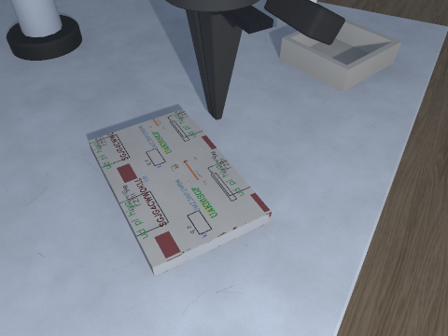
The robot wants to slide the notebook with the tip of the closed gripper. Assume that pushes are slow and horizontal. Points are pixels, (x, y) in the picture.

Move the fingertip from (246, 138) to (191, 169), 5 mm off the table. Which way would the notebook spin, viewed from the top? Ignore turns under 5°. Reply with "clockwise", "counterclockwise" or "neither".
neither
